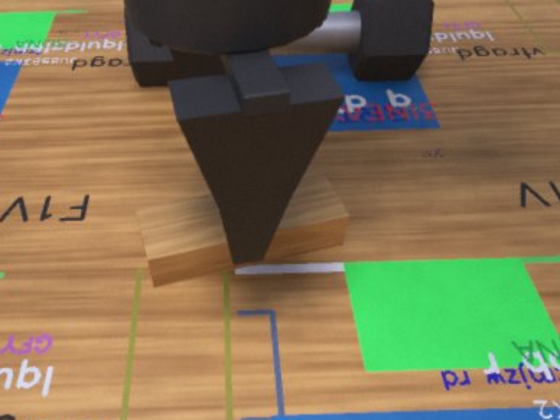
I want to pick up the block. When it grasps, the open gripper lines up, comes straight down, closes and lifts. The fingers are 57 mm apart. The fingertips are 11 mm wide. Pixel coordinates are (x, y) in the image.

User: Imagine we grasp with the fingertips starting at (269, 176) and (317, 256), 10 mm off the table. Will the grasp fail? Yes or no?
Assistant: No
